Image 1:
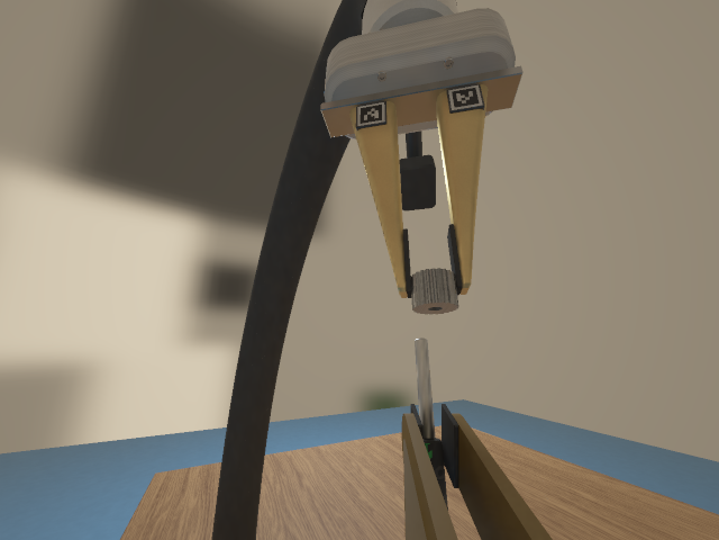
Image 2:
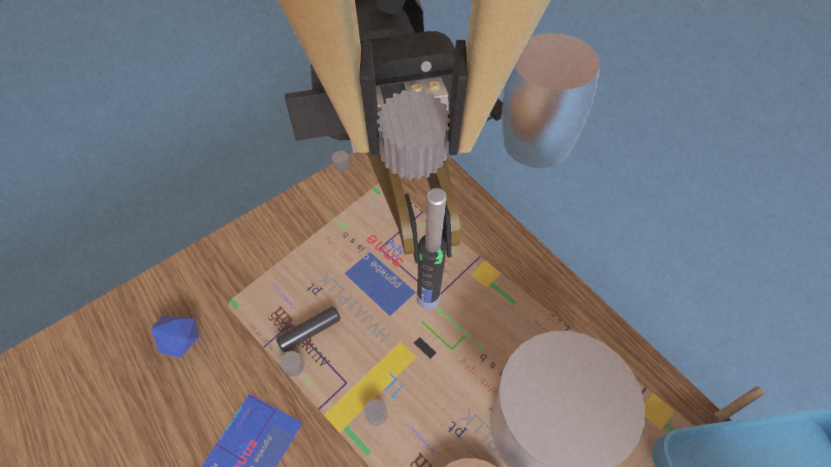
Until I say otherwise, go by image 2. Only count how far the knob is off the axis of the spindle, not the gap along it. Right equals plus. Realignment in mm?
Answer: 6.9 mm
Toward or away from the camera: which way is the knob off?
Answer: Away from the camera
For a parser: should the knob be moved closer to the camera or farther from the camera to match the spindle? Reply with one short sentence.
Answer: It should be moved closer to the camera.
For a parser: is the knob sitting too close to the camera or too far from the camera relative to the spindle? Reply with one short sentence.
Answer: It is too far from the camera.
